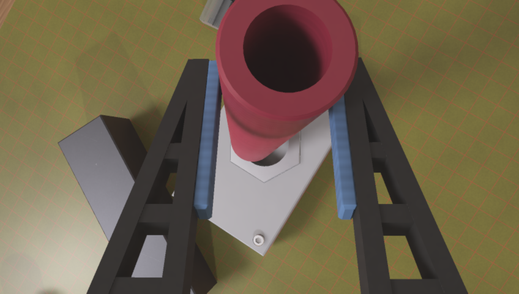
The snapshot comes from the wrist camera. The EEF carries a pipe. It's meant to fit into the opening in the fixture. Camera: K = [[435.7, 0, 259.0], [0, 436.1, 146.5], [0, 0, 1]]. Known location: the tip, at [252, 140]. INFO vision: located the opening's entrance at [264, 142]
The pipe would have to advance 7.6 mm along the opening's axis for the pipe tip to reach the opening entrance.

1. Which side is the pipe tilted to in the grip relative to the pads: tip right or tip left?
Left
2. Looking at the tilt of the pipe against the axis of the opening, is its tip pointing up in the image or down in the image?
Down
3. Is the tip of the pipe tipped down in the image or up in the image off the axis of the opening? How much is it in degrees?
4 degrees down
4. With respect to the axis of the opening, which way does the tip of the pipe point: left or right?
Left
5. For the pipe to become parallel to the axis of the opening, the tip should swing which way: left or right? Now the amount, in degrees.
14 degrees right
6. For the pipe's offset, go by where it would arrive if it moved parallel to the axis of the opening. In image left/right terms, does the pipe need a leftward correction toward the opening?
No
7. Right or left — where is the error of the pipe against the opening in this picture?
Left
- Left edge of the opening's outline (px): [240, 142]
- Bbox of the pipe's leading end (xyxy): [230, 118, 274, 161]
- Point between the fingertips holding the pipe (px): [274, 66]
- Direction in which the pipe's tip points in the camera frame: [-0.05, 0.07, 1.00]
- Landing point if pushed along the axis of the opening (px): [256, 140]
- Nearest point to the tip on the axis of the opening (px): [261, 141]
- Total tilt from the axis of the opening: 14 degrees
